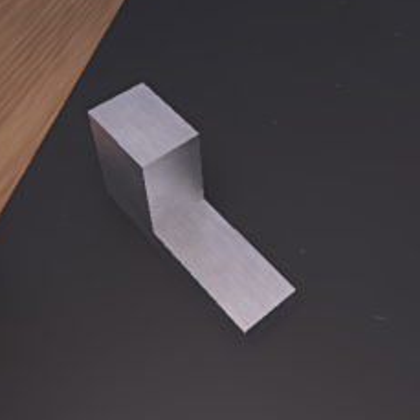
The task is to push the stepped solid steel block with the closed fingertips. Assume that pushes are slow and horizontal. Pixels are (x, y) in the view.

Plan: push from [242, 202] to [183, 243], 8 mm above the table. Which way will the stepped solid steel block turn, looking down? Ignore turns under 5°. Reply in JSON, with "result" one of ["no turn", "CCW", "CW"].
{"result": "CW"}
